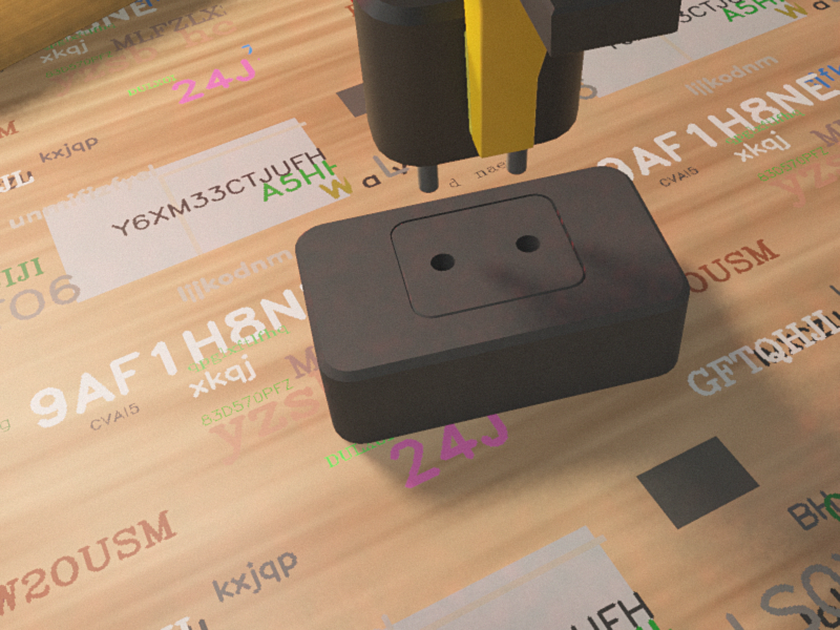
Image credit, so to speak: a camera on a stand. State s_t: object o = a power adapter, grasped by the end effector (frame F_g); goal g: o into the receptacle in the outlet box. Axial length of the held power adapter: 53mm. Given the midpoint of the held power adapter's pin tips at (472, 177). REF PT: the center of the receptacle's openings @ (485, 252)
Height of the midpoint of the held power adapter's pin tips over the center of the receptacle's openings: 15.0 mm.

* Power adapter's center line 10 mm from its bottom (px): (472, 143)
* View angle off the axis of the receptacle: 44.8°
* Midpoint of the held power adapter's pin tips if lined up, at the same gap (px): (483, 201)
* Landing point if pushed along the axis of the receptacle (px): (475, 229)
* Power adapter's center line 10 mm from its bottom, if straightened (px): (470, 140)
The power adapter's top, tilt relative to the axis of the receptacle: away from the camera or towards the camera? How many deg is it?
5.9° towards
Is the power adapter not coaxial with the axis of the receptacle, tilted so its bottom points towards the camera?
No
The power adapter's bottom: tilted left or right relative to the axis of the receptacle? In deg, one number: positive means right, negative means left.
-1.6
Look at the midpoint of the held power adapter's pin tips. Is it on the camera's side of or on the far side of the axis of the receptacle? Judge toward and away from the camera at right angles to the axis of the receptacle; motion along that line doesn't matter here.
Far side
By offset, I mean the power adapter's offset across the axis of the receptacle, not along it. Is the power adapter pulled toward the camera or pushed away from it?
pushed
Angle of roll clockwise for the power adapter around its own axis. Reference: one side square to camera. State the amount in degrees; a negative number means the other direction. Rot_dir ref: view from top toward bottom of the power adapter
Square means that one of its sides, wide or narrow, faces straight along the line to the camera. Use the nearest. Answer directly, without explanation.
-14.3
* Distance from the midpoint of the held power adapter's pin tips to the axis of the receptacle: 7.7 mm
